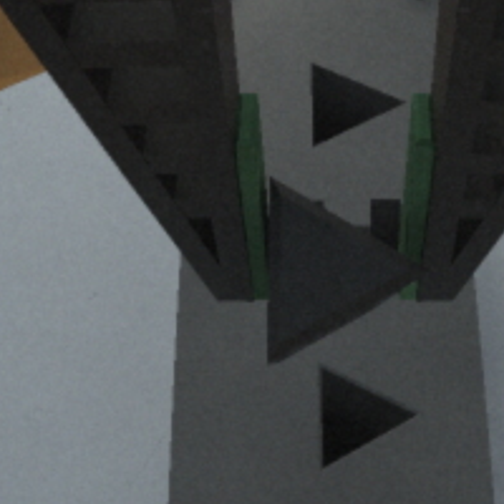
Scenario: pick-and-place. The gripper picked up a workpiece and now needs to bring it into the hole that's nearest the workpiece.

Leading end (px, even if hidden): [308, 311]
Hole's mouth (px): [353, 415]
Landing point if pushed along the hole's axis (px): [312, 399]
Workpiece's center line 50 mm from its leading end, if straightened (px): [299, 100]
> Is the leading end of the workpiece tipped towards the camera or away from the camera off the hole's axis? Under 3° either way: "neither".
Away
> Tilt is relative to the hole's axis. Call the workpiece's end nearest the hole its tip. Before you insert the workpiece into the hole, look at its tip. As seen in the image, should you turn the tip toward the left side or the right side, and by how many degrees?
The right side, 2 degrees
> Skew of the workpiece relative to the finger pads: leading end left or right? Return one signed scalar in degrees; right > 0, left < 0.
-2
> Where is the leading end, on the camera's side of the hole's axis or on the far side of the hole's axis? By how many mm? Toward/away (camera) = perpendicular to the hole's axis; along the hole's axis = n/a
Far side, 3 mm
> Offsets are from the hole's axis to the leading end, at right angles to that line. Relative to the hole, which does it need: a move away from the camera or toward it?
toward
